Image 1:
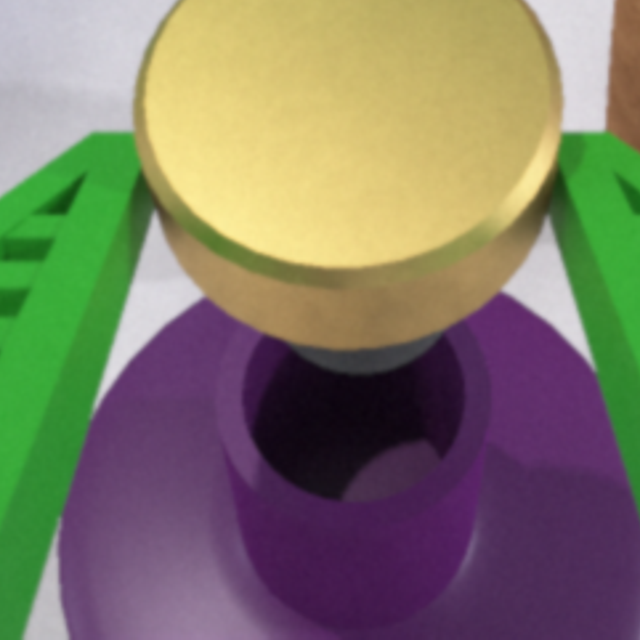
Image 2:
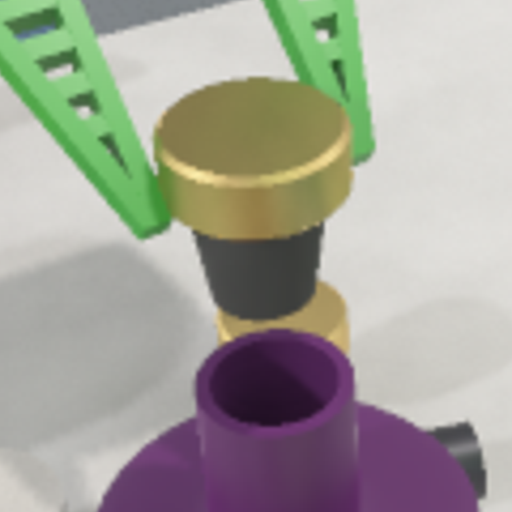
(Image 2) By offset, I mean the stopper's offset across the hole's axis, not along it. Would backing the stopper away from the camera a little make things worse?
No
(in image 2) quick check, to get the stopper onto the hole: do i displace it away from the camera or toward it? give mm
away from the camera, 1.0 mm
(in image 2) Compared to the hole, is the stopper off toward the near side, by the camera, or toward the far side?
Toward the near side, 1.0 mm.
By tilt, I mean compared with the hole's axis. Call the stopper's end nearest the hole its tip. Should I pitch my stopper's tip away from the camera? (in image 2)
Yes.
